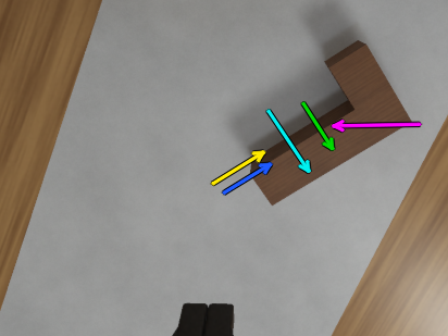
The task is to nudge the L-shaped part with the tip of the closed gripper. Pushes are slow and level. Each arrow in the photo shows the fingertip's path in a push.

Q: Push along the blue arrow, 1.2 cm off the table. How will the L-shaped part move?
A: It slides along with almost no turn.
